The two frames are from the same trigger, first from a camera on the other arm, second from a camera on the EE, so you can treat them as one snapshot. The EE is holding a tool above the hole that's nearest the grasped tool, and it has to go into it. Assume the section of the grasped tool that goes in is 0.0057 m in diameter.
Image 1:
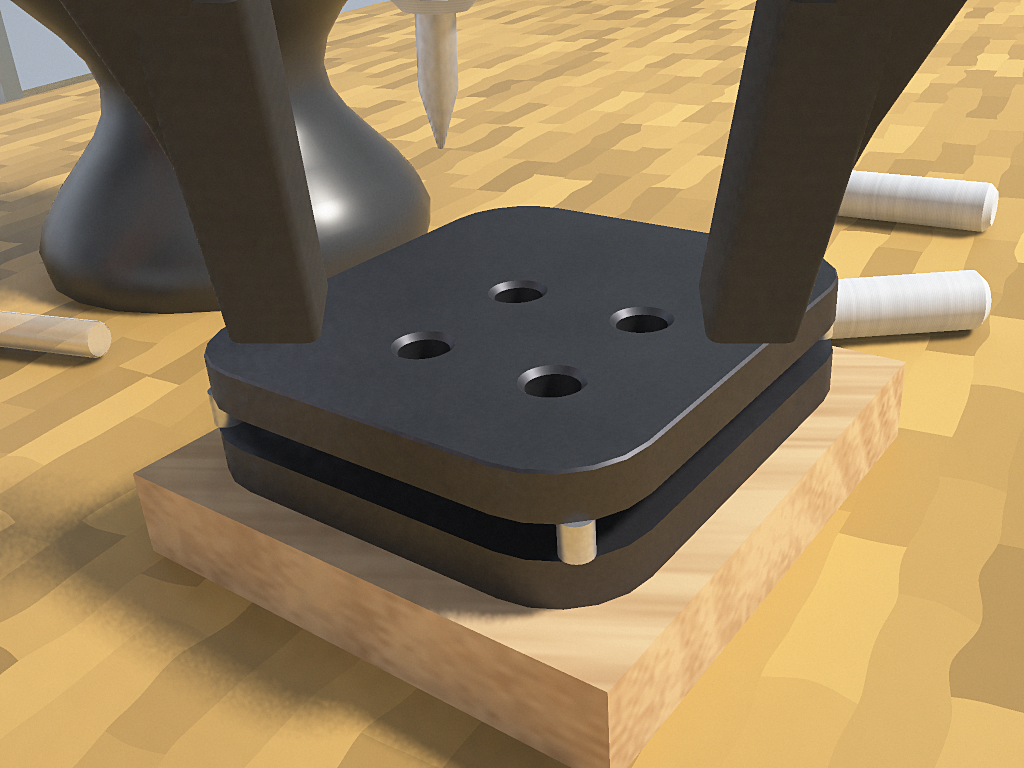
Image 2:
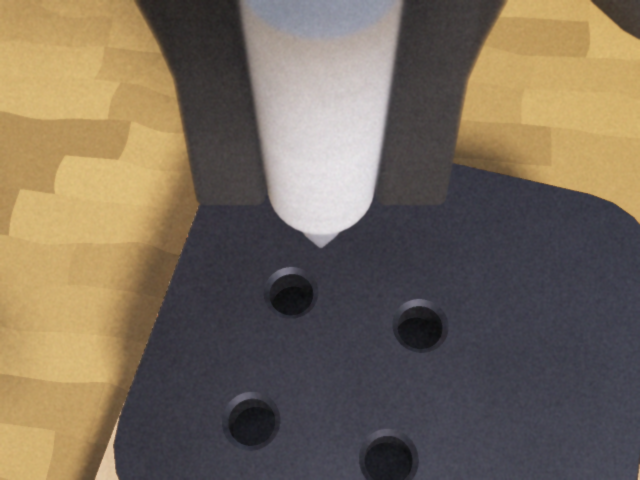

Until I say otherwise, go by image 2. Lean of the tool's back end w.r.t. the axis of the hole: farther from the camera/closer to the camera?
Closer
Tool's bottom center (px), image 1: x=440, y=148
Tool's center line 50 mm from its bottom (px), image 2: x=320, y=52
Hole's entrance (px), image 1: x=423, y=344
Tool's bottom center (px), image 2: x=320, y=244
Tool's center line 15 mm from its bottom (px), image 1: x=436, y=41
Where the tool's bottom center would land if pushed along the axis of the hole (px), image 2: x=324, y=308
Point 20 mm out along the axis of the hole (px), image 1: x=409, y=221

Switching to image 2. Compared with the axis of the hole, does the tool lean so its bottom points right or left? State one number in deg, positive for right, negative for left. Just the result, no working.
-1

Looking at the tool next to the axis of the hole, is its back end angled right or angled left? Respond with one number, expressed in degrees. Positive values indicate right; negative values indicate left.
1
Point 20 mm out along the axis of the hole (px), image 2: x=284, y=249

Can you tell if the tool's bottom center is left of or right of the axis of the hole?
Right

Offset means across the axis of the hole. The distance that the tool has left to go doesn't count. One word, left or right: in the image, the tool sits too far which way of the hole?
right
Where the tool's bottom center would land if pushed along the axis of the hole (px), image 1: x=458, y=330
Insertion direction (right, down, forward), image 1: [0.06, 0.89, 0.46]
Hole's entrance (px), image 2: x=291, y=292

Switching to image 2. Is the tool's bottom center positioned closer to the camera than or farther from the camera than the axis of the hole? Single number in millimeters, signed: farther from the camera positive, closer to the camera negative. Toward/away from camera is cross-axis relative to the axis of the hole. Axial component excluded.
-3.9

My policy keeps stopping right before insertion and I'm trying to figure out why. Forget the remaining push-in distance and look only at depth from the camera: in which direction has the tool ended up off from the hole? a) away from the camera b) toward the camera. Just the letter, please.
b

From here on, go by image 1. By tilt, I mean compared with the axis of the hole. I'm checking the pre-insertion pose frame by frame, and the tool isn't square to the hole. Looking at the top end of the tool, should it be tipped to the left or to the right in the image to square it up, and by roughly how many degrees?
To the left, about 3°

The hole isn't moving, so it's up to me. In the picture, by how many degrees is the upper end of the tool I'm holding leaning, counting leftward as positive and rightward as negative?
-3°

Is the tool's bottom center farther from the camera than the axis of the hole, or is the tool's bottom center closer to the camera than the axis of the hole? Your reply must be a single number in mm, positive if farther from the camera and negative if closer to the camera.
4.0

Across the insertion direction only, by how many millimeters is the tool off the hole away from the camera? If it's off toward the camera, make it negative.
+4.0 mm
